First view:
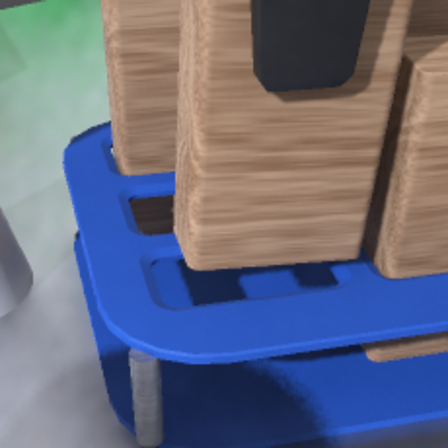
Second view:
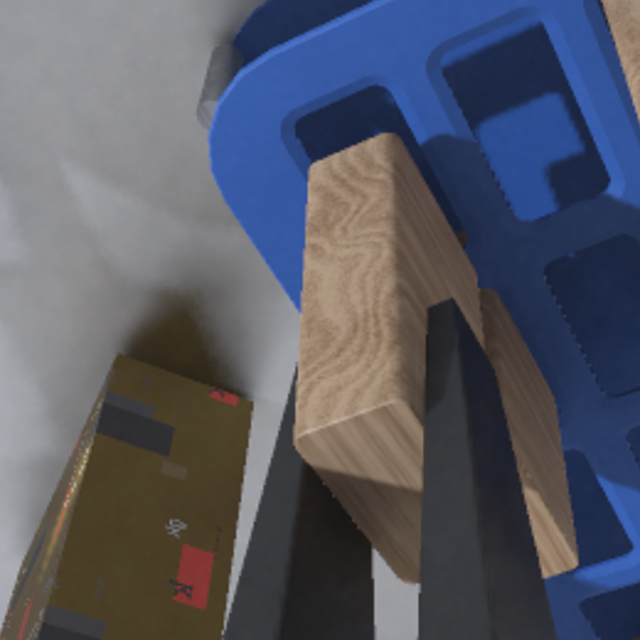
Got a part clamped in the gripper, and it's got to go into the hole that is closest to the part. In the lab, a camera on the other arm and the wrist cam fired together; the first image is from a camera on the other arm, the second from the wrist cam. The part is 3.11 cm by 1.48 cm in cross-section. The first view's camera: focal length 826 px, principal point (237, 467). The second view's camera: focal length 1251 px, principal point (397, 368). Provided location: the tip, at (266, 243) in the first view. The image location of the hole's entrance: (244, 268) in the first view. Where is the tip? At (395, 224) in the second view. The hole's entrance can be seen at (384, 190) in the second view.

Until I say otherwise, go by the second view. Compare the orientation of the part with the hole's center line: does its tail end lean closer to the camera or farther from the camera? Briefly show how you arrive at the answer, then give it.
If it were straight, the part would be seen about 33° from end-on
It's seen about 36° from end-on
Its tail end leans 36 - 33 = 3° farther from the camera, so its tip points closer to the camera
Answer: farther
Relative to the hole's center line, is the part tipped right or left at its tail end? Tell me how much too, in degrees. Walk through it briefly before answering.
Tip at (395, 224)
50 mm back along its center line: (403, 465)
If it were straight, that would be at (395, 449)
The difference has a component of 8.8 px right
At about 8.18 px/mm, that's 8.8 / 8.18 = 1.1 mm
Its tail end leans asin(1.1 / 50) = 1° that way, so its tip points left
Answer: right, 1°
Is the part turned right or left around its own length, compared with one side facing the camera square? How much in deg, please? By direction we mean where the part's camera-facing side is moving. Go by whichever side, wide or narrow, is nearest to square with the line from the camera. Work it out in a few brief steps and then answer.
Across its tip, its midline runs from (352, 242) to (439, 207)
Square to the camera, that would run from (347, 226) to (444, 223)
So it's rolled about 24° left
Answer: left, 24°
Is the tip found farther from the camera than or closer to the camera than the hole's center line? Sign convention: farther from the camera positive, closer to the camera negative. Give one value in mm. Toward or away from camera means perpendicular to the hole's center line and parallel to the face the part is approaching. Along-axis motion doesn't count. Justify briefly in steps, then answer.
The second view: tip at (395, 224), hole at (384, 190)
The first view: tip at (266, 243), hole at (244, 268)
Let g be the gap along the axis, d the offset away from the second view's camera, and s the offset to the right in the second view
s ≈ 1.8 mm
In the second view it looks 5.2 mm out along the axis: 0.52 g + 0.85 d - 0.01 s = 5.2
In the first view it looks 4.5 mm out along the axis: 0.84 g - 0.1 d + 0.53 s = 4.5
Solving: g = 4.6 mm, d = 3.3 mm
Answer: 3.3
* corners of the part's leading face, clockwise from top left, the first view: (171, 226), (334, 216), (362, 259), (189, 272)
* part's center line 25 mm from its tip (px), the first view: (283, 100)
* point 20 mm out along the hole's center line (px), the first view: (248, 162)
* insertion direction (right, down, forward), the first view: [-0.03, 0.69, 0.73]
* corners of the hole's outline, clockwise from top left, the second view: (287, 125), (384, 82), (474, 250), (383, 285)
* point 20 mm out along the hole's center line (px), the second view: (382, 264)
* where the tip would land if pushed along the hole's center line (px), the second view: (395, 209)
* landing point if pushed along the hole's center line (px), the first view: (264, 265)
